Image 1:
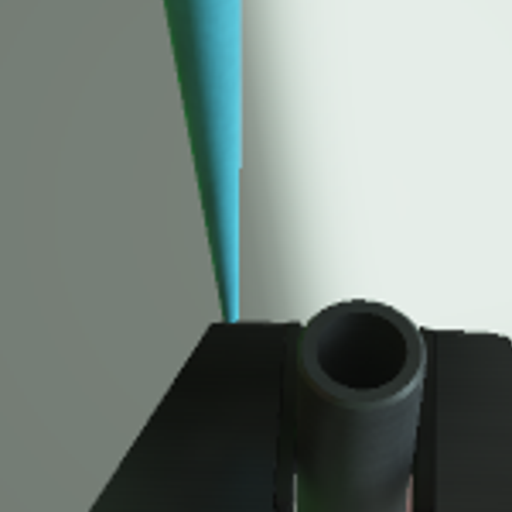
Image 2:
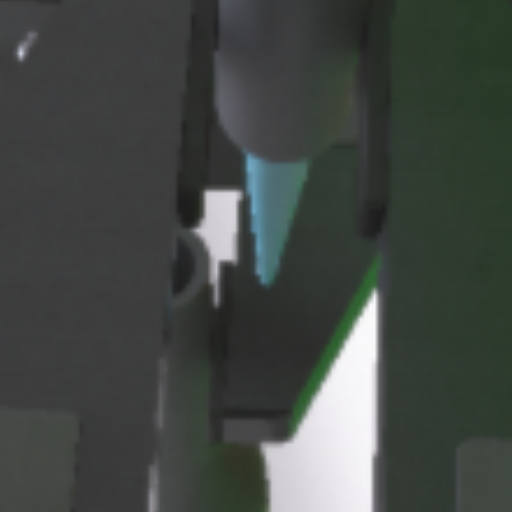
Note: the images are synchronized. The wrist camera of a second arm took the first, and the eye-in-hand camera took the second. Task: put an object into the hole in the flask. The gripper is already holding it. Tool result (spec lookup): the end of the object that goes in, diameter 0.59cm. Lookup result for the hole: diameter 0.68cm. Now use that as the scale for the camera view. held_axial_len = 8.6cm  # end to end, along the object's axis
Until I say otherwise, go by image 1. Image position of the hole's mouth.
(361, 350)
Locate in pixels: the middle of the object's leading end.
(230, 317)
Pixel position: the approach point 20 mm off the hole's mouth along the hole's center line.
(373, 173)
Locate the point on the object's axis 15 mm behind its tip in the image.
(217, 164)
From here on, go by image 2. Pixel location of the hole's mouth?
(157, 265)
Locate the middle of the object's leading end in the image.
(266, 278)
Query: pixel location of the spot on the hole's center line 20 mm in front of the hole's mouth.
(147, 154)
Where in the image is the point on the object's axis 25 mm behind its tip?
(276, 175)
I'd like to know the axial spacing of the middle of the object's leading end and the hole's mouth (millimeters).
1.4 mm
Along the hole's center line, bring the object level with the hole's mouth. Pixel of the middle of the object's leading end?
(266, 285)
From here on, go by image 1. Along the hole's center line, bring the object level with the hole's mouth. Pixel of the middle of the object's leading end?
(231, 328)
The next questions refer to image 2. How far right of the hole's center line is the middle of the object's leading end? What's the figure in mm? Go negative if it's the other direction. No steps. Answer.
9.6
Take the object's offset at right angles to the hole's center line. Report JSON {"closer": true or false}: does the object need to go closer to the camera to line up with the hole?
{"closer": false}
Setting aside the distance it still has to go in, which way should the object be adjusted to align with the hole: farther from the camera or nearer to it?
Farther
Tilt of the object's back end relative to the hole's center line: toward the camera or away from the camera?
Toward
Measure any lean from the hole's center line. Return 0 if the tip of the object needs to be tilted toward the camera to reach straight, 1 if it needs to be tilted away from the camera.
0
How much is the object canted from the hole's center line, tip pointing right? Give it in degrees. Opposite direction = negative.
-1
